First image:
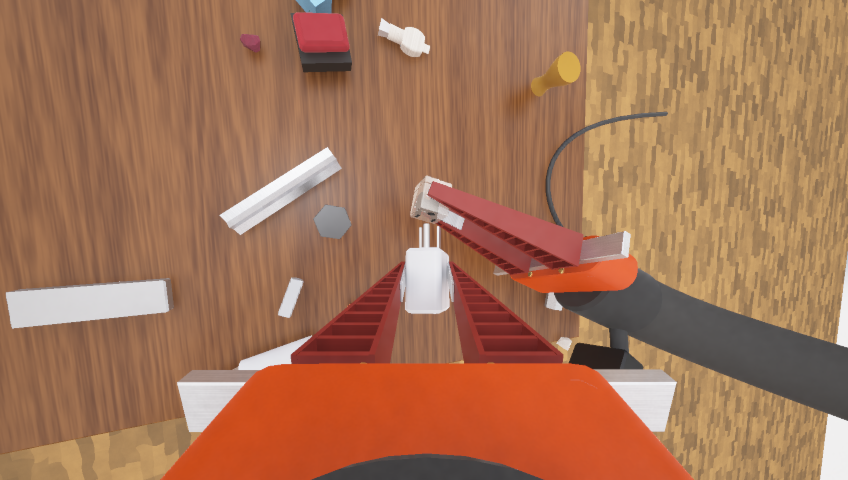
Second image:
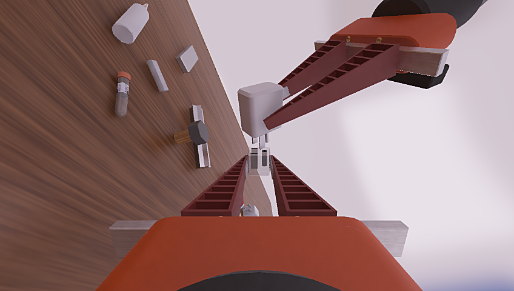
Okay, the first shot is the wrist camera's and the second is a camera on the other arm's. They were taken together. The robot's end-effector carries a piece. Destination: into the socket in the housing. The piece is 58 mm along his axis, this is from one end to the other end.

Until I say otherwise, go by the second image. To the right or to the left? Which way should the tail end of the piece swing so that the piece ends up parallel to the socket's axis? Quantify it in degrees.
right, 2°
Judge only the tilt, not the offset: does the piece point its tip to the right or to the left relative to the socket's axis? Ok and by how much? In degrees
right, 2°
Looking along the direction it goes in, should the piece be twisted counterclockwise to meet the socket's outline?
No.
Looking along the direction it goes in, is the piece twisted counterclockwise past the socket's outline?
Yes.
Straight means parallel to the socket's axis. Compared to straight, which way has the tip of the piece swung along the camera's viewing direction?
Away from the camera
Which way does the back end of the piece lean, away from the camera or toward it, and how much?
Toward the camera, 11 degrees.
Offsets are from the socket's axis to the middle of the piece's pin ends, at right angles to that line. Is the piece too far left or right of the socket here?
right
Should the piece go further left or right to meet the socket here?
left
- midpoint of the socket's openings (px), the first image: x=428, y=216
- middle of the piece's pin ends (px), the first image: x=428, y=225
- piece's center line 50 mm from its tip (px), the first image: x=428, y=298
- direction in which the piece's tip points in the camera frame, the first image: [0.00, -0.99, 0.15]
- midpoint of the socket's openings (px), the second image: x=259, y=150
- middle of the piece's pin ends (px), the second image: x=262, y=143
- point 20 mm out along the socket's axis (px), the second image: x=259, y=133
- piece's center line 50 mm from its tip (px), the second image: x=260, y=96
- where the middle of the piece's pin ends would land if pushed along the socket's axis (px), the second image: x=262, y=150
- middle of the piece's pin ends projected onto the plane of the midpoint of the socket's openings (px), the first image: x=430, y=215
